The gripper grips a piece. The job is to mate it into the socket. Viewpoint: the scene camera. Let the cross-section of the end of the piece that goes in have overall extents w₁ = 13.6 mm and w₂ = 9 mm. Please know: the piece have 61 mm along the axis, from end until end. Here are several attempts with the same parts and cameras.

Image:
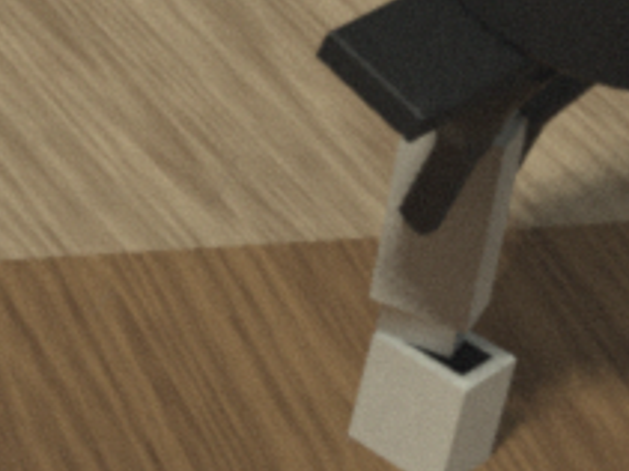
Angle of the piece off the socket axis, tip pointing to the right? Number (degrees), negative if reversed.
2
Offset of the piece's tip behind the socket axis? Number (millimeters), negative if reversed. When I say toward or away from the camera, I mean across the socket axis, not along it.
1.8
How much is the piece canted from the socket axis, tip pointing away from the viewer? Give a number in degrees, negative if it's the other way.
1
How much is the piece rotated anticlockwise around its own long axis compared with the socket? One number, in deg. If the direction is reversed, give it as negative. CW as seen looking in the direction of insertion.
15
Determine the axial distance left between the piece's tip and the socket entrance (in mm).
0.5 mm

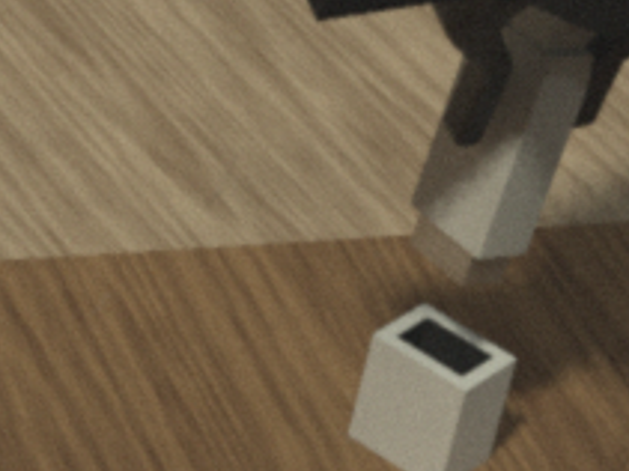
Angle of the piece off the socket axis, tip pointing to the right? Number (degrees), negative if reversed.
-5
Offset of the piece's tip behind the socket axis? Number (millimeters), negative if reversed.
-3.4
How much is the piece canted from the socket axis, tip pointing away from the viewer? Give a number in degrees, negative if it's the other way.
-8
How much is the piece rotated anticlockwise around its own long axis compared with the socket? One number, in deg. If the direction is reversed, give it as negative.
-14
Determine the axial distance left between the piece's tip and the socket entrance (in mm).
18.9 mm

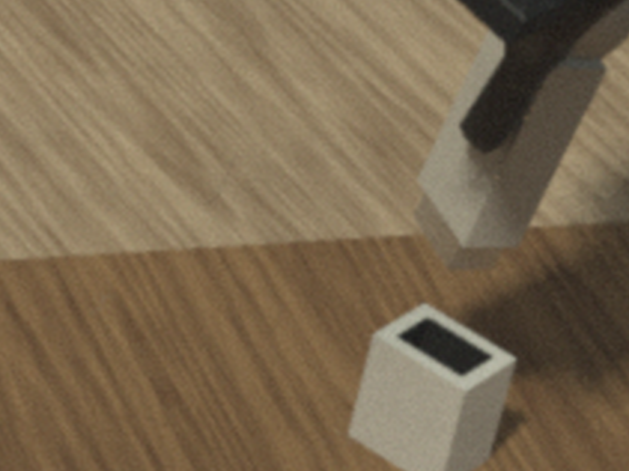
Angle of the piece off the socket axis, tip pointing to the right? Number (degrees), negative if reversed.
-10
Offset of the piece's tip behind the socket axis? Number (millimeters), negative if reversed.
3.7
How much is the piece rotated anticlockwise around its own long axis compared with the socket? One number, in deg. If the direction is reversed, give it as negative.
-26
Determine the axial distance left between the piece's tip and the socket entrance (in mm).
17.8 mm

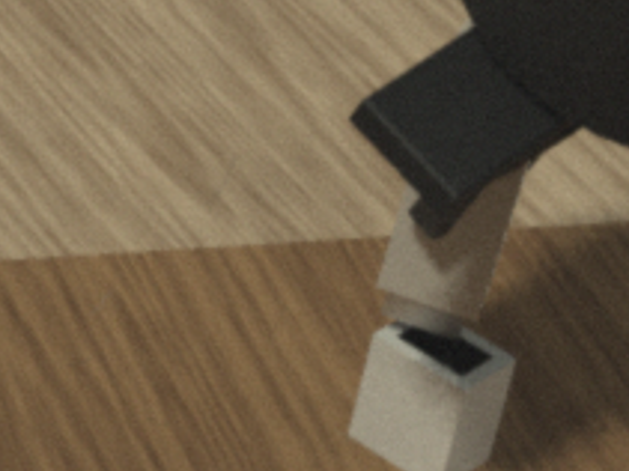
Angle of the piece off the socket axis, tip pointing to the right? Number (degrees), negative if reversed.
-2
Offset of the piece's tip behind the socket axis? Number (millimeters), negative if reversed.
2.7
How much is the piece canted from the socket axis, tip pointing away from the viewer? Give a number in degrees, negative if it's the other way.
9
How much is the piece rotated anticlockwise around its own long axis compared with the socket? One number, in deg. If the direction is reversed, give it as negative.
24
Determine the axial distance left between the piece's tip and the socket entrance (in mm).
4.1 mm

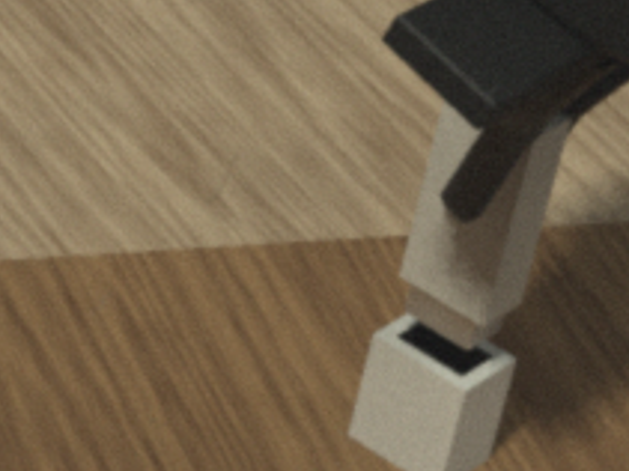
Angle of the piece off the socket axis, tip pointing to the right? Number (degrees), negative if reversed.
0
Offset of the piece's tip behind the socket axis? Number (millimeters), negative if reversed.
0.0
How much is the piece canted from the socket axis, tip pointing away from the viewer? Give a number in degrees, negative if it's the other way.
0
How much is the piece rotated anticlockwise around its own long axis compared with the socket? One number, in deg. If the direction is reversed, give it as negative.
0
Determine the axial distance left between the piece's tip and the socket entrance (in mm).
5.2 mm

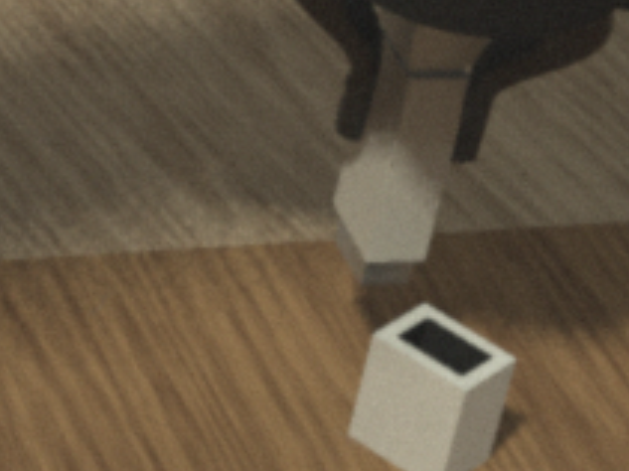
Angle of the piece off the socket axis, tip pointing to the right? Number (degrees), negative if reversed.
0
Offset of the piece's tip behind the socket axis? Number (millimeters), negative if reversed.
18.7
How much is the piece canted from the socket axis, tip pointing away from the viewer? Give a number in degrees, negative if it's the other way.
0
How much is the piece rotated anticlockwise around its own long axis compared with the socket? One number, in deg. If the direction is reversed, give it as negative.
-33
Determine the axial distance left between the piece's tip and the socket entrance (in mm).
0.1 mm

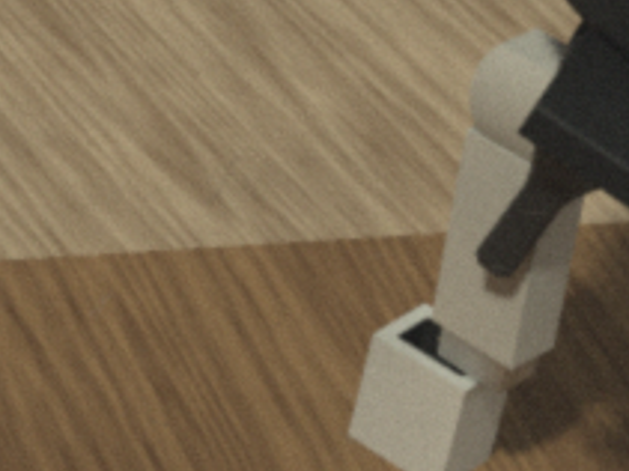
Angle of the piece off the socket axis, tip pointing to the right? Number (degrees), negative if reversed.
3
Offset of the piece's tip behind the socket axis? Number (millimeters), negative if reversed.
-4.0
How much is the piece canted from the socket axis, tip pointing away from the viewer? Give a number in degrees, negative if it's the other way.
-1
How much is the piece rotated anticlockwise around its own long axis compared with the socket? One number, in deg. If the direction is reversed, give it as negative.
-6
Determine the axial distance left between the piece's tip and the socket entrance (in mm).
1.2 mm
